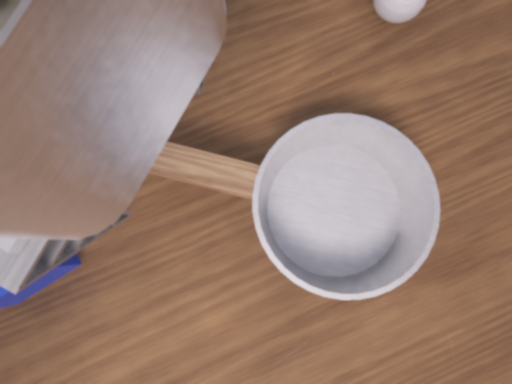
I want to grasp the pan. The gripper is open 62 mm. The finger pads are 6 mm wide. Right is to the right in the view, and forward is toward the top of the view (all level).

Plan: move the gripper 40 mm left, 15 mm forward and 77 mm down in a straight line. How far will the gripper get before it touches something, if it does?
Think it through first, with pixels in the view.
Path of the gripper's tip: (160, 149) to (131, 156)
Height above the table: 115 mm to 38 mm
Nothing is in the way.
Answer: All the way
